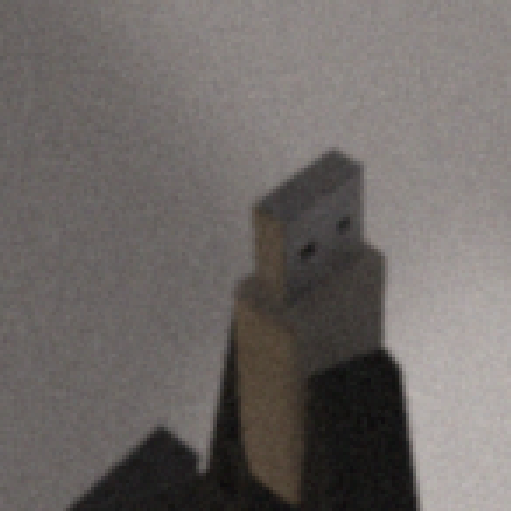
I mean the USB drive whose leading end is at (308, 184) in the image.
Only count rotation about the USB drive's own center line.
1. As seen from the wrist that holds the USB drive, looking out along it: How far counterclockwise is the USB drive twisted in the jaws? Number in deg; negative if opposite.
-18
